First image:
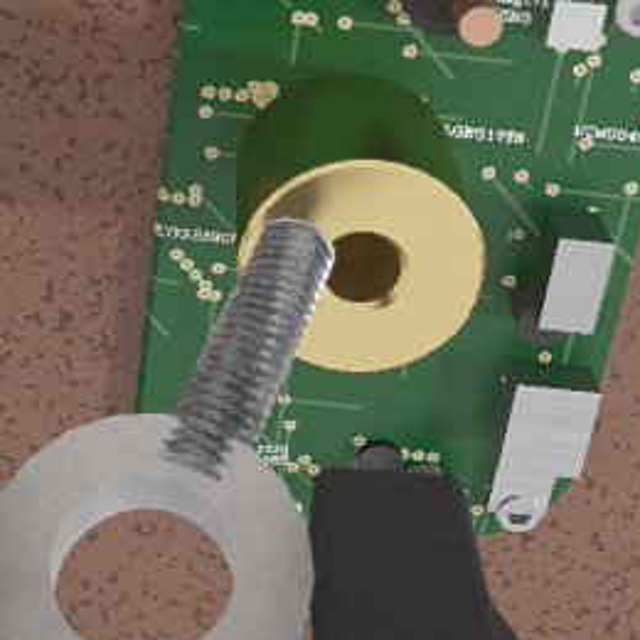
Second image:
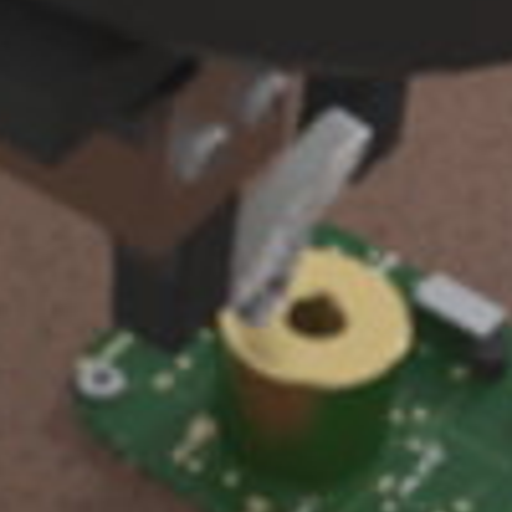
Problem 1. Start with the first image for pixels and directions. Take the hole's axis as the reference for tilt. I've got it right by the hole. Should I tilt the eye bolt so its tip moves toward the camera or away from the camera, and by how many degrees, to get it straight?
Tip away from the camera, 13°
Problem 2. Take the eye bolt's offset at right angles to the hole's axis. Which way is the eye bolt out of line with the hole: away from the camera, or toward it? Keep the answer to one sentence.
It is out of line toward the camera.
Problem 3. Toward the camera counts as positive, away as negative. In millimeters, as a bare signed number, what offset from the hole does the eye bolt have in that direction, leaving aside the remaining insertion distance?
5.5
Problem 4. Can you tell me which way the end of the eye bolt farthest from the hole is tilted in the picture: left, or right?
Left
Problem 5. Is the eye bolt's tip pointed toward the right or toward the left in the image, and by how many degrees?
Toward the right, 24°
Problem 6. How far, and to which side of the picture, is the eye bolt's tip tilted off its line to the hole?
24° to the right
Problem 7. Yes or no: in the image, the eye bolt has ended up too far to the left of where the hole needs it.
Yes
